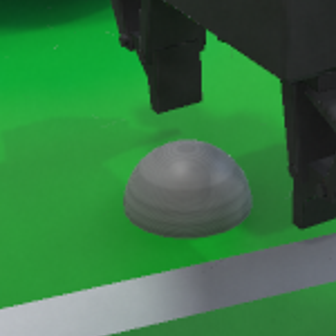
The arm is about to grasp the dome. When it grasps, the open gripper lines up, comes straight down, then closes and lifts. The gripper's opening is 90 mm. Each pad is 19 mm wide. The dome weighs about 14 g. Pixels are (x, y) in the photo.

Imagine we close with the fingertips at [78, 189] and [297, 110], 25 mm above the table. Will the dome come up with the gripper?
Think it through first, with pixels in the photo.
Way in: clear.
Between the pads: nothing. They close 2 mm short of it.
Answer: No
